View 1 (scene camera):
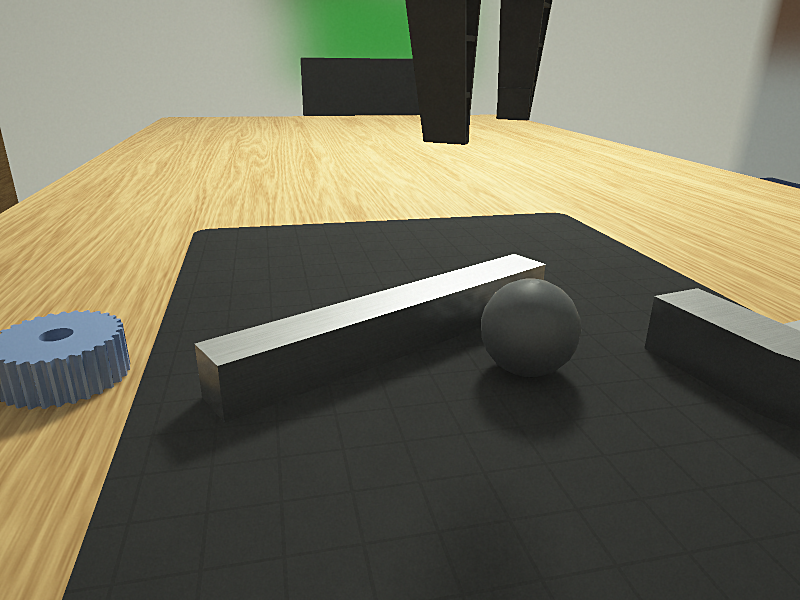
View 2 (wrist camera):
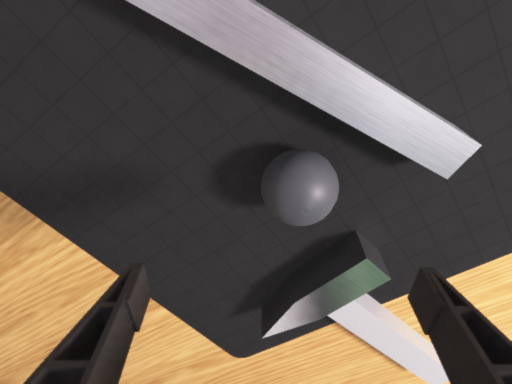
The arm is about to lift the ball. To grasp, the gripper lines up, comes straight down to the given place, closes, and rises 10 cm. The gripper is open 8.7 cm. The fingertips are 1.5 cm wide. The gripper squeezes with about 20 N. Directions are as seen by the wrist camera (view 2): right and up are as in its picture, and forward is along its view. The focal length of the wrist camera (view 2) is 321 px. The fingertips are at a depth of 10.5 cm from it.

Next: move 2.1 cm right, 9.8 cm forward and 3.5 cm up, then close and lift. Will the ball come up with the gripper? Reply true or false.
true

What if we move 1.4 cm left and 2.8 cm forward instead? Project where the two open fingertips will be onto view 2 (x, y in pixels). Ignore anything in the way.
(138, 260) and (347, 263)

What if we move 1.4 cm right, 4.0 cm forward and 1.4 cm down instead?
(208, 285) and (399, 287)
